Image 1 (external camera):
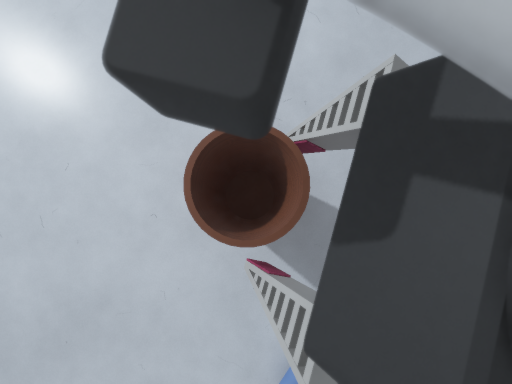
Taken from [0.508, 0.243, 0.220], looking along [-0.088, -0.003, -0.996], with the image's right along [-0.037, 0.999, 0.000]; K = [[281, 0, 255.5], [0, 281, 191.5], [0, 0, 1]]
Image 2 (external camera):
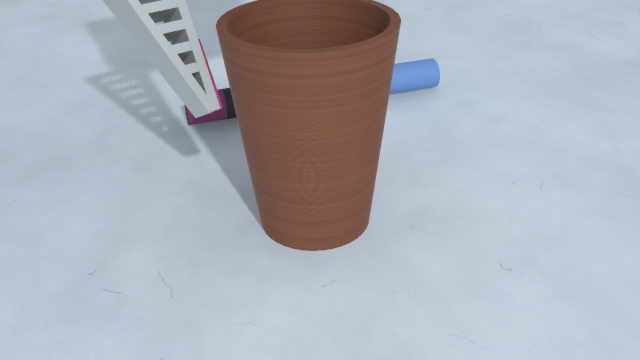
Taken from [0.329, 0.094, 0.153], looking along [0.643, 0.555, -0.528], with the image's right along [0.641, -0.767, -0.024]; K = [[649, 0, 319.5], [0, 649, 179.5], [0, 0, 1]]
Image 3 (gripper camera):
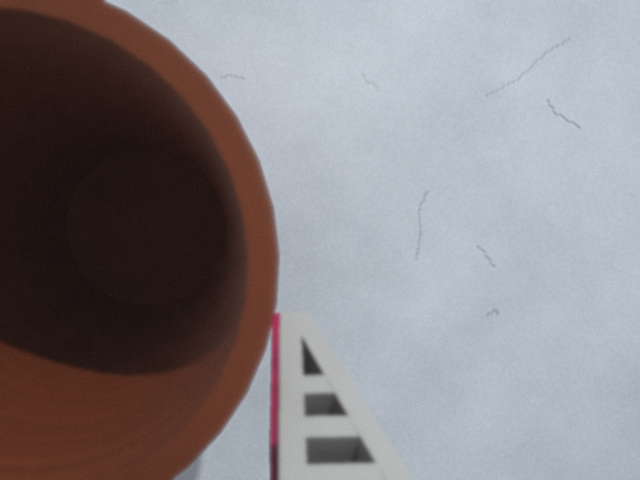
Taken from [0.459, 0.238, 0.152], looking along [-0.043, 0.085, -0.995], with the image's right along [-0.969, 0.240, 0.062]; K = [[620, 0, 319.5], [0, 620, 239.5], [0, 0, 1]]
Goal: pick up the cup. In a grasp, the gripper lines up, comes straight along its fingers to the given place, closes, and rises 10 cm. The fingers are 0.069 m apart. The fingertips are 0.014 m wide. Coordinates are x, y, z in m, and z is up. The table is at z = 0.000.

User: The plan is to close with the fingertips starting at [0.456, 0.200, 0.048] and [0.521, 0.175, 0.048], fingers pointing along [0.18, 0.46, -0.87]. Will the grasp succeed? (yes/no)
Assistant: no
